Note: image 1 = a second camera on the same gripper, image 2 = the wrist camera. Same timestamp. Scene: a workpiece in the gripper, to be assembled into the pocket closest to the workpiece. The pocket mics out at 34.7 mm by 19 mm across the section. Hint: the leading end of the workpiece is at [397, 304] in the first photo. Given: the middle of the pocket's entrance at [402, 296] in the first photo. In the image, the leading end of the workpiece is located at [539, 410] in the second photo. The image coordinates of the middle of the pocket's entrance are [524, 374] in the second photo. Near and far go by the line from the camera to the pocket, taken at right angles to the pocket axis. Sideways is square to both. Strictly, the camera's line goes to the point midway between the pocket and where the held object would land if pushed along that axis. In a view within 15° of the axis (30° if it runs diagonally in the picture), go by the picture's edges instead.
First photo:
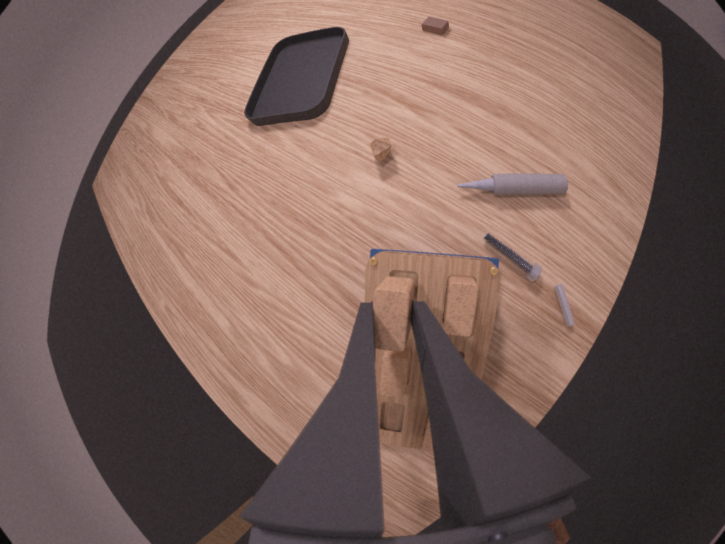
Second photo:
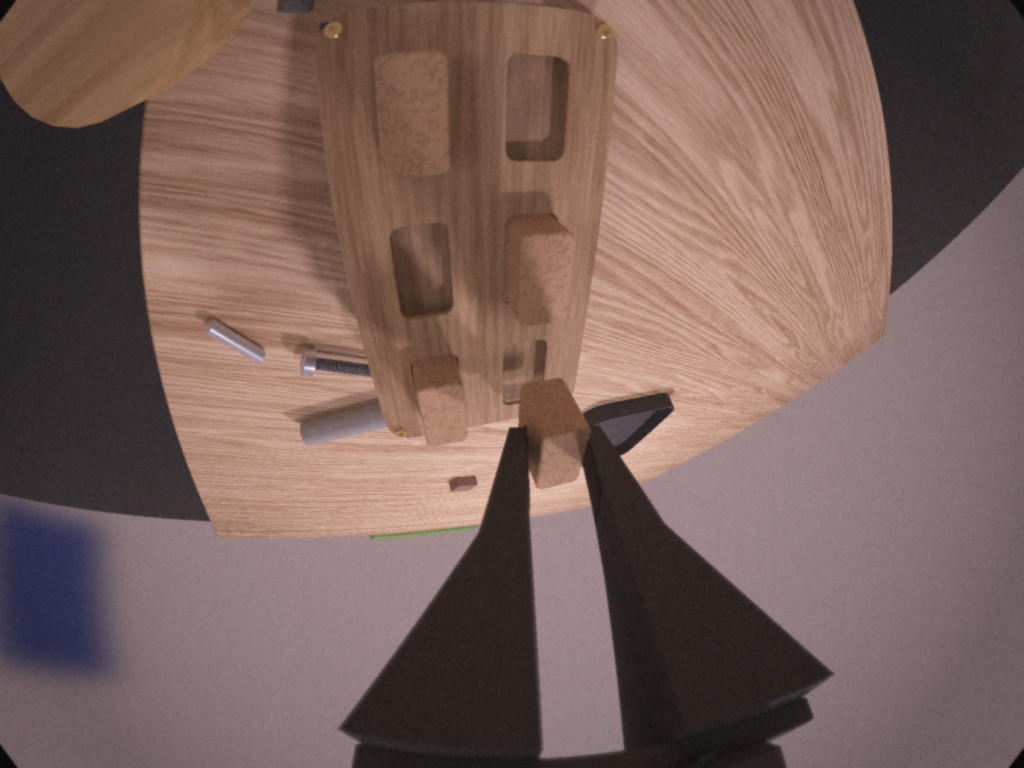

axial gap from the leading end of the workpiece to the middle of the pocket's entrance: 20.4 mm
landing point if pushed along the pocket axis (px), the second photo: [524, 376]
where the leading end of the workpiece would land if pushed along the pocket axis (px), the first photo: [402, 294]
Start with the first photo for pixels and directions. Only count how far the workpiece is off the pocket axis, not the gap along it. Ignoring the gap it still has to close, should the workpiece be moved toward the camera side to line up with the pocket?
No
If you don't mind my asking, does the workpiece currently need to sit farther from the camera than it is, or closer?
farther
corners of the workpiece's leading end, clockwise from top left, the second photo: [521, 384], [562, 376], [554, 432], [518, 439]
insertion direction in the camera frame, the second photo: [-0.28, -0.66, 0.70]
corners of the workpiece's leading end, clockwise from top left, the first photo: [385, 276], [413, 279], [409, 331], [383, 328]
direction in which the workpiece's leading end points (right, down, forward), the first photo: [0.27, -0.21, 0.94]
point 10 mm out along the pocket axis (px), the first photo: [400, 301]
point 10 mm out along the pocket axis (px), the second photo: [531, 390]
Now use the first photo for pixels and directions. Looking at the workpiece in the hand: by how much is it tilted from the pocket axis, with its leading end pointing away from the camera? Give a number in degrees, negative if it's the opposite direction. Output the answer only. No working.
0
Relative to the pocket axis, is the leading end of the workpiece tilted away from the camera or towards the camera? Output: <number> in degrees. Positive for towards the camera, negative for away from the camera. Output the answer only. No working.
0
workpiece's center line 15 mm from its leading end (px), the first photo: [393, 313]
